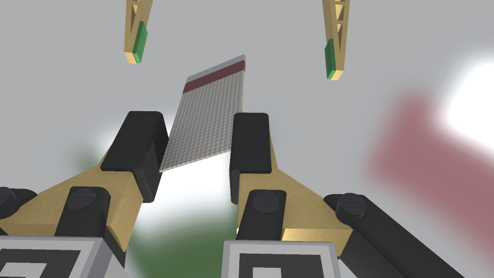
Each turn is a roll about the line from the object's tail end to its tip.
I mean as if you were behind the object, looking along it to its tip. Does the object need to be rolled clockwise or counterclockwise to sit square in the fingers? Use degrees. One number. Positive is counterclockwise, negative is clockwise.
-24
